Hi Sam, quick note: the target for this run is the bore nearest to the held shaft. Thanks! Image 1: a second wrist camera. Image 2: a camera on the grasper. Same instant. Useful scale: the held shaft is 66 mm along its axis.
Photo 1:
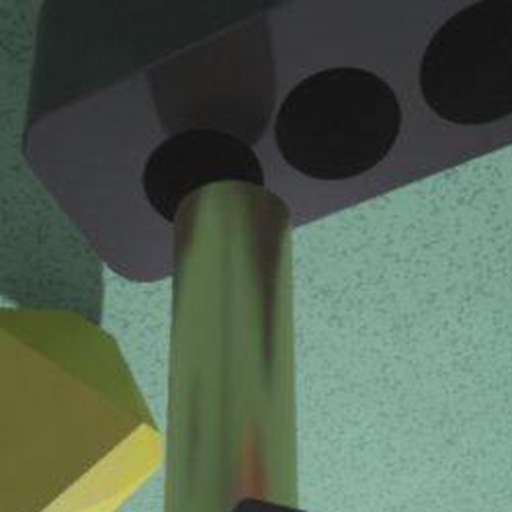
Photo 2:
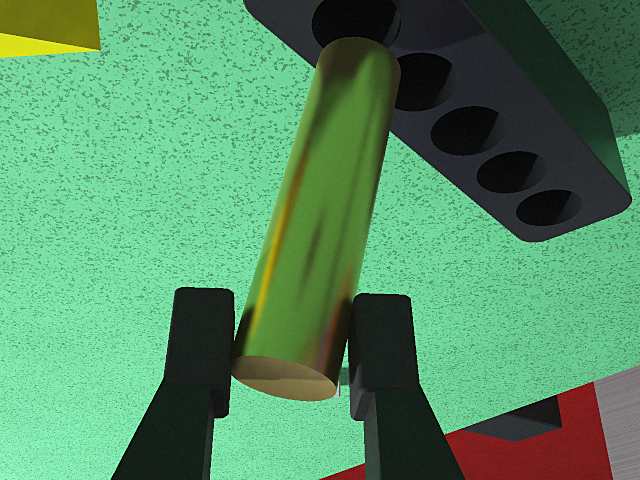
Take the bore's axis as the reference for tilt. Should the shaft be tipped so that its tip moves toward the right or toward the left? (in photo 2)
Its tip should move toward the left.
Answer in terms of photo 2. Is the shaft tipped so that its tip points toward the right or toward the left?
Its tip points toward the right.
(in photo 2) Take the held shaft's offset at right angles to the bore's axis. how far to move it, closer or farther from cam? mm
closer, 4.0 mm
